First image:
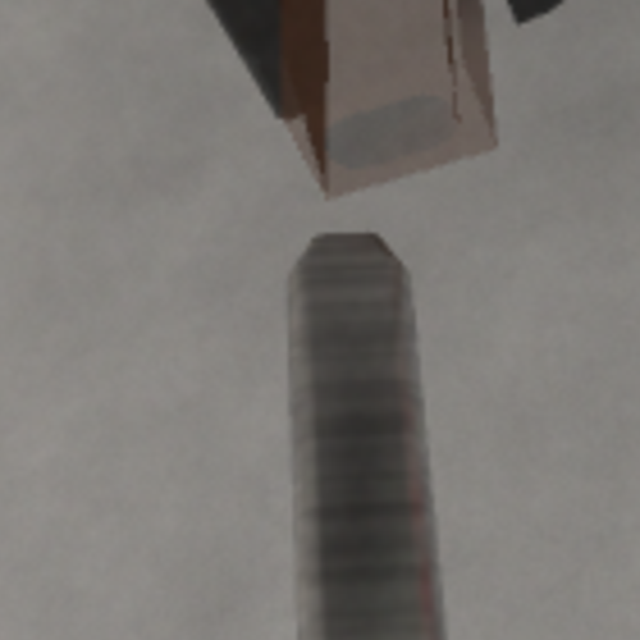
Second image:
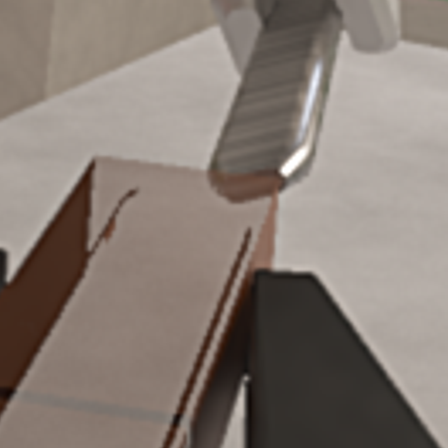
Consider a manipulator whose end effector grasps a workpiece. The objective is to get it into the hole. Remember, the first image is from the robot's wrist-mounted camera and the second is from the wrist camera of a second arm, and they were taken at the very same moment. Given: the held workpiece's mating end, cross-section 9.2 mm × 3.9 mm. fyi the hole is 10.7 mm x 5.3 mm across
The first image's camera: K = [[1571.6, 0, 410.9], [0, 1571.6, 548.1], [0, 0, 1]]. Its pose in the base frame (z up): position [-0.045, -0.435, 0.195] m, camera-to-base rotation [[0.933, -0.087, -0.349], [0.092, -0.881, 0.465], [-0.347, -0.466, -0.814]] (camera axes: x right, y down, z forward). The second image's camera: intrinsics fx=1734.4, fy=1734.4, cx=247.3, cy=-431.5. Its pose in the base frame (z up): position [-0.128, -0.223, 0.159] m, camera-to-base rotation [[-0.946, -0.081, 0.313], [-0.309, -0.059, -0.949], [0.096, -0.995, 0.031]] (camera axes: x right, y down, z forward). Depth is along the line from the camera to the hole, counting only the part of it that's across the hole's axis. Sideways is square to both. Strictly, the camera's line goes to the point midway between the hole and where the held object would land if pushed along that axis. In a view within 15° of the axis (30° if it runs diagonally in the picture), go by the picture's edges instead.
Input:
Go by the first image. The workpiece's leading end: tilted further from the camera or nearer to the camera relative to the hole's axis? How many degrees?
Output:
1 degree further

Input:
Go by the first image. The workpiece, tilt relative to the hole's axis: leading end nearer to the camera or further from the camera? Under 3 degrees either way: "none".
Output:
none

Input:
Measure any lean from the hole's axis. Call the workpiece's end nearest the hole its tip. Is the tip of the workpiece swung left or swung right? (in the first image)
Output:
It's swung left.

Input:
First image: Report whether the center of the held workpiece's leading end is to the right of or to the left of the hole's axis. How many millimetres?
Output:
3.7 mm left

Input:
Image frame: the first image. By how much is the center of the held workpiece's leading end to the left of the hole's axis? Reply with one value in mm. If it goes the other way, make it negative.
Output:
3.7

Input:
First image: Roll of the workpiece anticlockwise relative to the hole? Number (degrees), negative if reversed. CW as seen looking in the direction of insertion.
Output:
-20

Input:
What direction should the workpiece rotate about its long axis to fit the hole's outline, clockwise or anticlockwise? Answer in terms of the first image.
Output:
Anticlockwise

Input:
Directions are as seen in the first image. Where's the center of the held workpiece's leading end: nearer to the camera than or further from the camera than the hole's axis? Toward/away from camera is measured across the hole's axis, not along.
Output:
Further

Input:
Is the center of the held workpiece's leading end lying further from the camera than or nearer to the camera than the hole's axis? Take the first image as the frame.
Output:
Further

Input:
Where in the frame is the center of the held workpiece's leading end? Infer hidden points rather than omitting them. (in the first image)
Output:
(345, 244)

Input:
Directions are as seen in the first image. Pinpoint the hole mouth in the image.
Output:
(391, 132)

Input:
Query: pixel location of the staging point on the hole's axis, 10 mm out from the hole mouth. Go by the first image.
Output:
(395, 224)

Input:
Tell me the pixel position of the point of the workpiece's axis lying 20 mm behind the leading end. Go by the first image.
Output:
(359, 452)

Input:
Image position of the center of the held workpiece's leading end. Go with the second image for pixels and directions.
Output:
(254, 185)

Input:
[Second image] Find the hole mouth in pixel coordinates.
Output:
(182, 225)

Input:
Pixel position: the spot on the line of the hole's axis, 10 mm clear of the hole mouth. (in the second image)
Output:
(205, 177)

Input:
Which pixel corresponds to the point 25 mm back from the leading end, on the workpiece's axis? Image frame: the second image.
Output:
(284, 85)

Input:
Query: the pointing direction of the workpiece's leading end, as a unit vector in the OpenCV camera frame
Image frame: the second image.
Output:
[-0.12, 0.03, -0.99]

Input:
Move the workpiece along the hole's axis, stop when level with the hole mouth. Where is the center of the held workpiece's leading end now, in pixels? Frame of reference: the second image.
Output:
(233, 235)

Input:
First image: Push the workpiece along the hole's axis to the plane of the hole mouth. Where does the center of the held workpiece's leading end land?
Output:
(343, 150)
